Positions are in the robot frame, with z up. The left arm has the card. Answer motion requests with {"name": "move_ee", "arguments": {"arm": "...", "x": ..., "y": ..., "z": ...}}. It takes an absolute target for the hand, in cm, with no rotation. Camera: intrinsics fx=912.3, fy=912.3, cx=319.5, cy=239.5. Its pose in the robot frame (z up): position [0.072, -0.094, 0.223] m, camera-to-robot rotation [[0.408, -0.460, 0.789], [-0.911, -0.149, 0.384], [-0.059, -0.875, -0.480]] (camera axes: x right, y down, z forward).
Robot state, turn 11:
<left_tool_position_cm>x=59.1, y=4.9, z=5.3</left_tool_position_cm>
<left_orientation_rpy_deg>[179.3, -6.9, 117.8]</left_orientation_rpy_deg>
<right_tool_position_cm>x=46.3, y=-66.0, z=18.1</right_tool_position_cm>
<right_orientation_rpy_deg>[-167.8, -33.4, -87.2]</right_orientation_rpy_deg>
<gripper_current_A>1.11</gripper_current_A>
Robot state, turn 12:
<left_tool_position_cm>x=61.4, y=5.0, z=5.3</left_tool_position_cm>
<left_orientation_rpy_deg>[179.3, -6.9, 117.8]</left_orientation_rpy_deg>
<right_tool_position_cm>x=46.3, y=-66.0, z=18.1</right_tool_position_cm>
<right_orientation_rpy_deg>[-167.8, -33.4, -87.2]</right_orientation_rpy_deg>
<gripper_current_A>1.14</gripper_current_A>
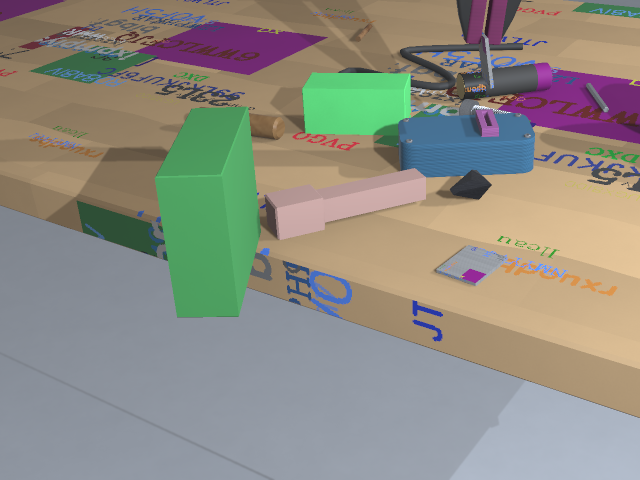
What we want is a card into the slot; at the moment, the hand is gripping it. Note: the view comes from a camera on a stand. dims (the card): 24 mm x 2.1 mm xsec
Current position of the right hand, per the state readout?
x=46.3, y=-66.0, z=18.1

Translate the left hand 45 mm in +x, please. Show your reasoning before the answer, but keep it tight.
Now at x=61.4, y=5.0, z=5.3
Move by x=4.5, y=0.0, z=0.0
x: 61.4 + 4.5 = 65.9
y: 5.0 + 0.0 = 5.0
z: 5.3 + 0.0 = 5.3
So: {"name": "move_ee", "arguments": {"arm": "left", "x": 65.9, "y": 5.0, "z": 5.3}}
